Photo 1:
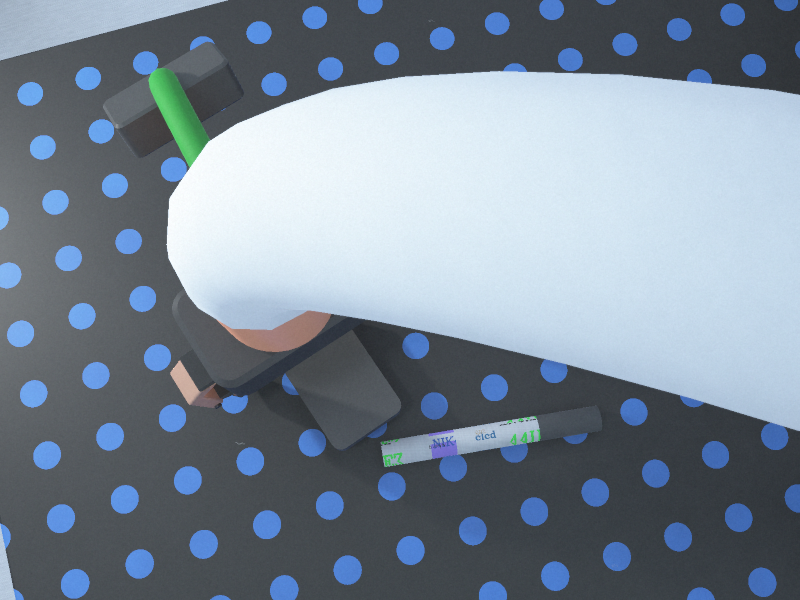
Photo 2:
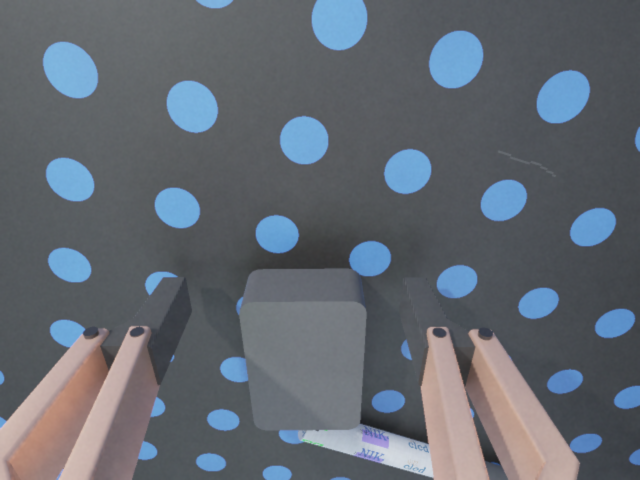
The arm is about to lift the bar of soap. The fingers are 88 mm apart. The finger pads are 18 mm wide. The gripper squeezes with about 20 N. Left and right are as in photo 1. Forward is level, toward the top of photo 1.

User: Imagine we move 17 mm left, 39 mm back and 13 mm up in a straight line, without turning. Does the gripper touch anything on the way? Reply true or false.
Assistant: true
